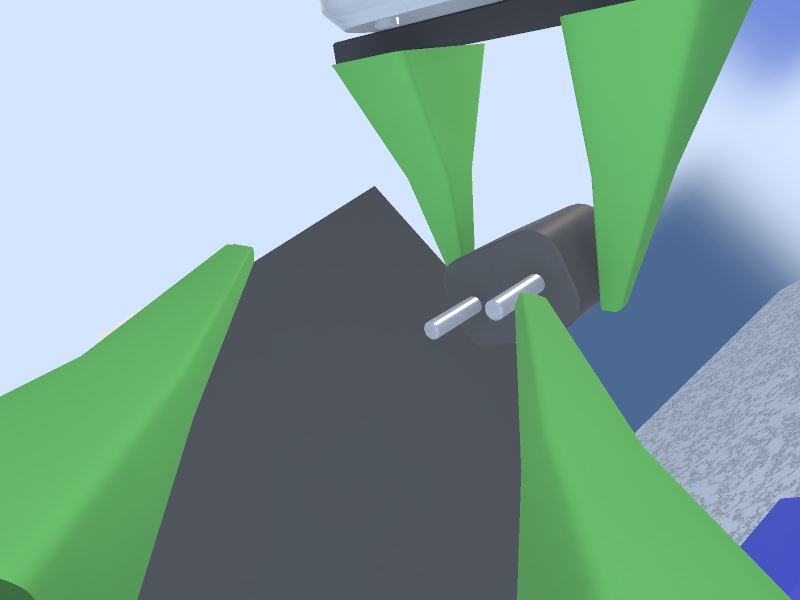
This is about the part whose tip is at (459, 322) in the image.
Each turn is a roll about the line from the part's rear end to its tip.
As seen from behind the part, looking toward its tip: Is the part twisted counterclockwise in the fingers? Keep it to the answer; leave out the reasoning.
No
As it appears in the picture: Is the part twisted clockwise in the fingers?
No
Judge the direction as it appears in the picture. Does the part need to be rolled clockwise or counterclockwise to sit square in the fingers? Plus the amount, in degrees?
24° clockwise
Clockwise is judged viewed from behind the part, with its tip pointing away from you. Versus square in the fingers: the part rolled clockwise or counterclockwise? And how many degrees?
24° clockwise
